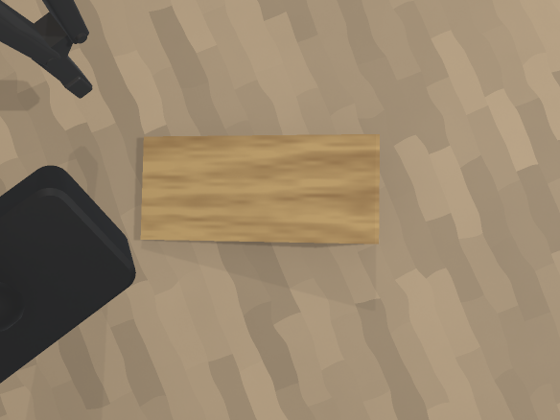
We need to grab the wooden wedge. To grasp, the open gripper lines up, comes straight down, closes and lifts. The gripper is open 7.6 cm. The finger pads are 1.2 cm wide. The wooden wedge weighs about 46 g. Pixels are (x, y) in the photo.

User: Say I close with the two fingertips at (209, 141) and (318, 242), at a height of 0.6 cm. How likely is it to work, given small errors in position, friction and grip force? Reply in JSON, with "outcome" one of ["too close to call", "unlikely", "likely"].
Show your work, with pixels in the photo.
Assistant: Way in: a finger hits the wooden wedge at (341, 243).
Answer: {"outcome": "unlikely"}
